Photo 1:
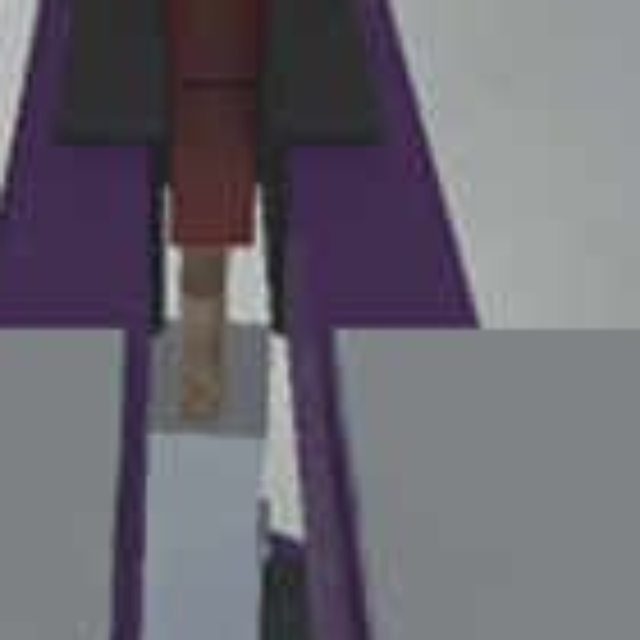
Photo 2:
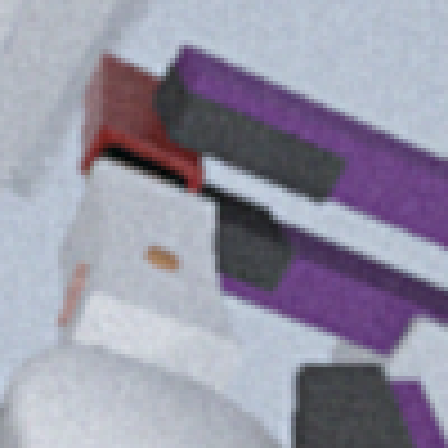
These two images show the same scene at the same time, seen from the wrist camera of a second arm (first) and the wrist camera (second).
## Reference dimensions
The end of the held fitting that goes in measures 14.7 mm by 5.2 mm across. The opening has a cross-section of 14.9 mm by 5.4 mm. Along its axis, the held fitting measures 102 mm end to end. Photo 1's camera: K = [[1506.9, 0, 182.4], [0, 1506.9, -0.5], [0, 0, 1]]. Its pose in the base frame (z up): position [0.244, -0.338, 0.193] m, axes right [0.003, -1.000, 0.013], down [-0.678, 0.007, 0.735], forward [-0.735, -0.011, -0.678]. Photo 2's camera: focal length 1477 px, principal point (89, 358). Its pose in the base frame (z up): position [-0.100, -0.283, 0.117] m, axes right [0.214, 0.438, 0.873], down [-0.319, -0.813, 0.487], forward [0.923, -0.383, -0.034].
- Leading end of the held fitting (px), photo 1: (204, 252)
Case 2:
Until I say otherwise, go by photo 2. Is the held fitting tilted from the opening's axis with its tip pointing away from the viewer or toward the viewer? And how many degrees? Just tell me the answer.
0°
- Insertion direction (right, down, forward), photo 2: [0.01, -0.42, 0.91]
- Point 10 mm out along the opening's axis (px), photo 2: (143, 194)
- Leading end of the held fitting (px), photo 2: (133, 187)
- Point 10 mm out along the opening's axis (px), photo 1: (209, 260)
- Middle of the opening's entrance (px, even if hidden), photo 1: (210, 189)
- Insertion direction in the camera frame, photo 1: [0.00, -0.82, -0.57]
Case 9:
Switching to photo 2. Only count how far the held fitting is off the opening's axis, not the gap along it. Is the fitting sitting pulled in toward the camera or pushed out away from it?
Pulled in toward the camera, 1.3 mm.
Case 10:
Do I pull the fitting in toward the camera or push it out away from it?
Push it out away from the camera, 1.3 mm.
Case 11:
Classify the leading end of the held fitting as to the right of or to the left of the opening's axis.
Left
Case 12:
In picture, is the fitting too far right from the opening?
No
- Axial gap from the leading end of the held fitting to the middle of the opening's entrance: 10.5 mm
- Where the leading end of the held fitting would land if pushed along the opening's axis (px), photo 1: (205, 177)
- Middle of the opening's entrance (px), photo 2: (142, 173)
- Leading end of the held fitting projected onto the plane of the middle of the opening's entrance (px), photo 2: (133, 165)
